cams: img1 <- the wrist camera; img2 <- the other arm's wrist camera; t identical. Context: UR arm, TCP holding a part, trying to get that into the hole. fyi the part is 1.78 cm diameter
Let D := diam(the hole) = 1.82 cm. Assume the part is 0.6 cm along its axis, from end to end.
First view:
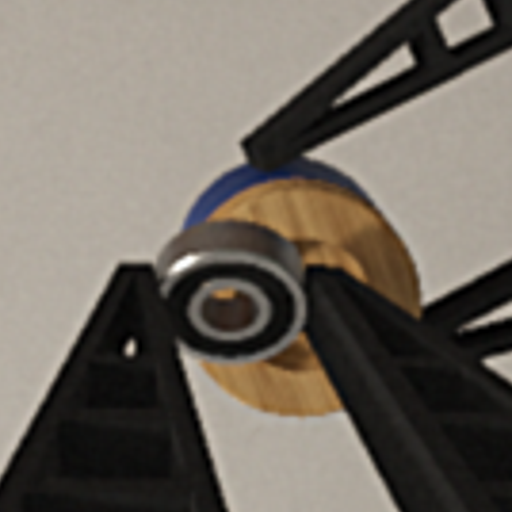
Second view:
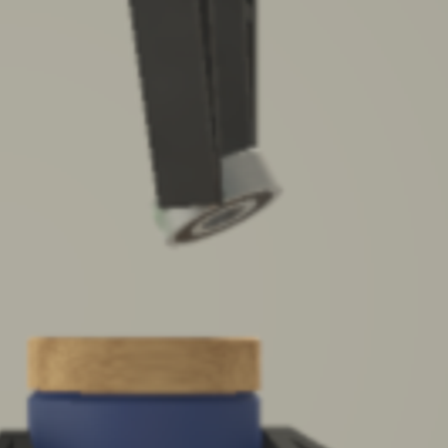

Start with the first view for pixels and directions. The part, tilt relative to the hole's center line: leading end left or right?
right
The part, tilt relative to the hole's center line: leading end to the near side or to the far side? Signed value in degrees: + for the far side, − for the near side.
-23
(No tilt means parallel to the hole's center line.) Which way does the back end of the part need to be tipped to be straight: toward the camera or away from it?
The back end needs to be tipped toward the camera.
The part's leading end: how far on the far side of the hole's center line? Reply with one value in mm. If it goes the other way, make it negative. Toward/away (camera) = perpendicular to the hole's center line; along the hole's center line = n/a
-11.9
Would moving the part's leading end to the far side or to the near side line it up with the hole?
far side
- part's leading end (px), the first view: (228, 277)
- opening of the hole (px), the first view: (302, 305)
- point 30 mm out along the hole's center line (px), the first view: (336, 388)
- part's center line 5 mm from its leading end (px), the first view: (229, 306)
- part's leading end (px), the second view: (223, 217)
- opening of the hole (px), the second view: (142, 337)
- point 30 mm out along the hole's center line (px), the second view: (141, 116)
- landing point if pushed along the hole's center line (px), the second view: (224, 338)
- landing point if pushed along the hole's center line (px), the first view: (219, 240)
